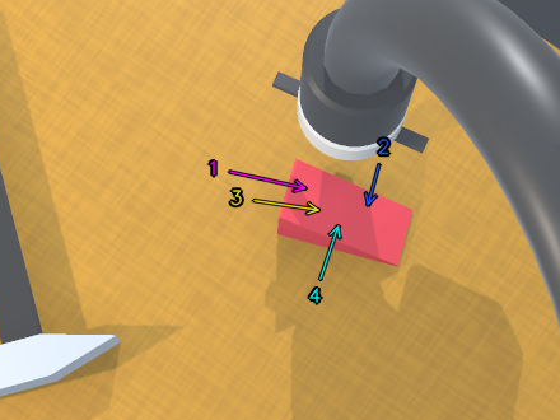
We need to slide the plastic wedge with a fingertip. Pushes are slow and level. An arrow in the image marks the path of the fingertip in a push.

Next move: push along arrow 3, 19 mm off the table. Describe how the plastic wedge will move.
It slides along with almost no turn.

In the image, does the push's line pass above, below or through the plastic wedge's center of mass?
Through it

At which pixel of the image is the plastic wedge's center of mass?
[328, 211]

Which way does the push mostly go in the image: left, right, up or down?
right
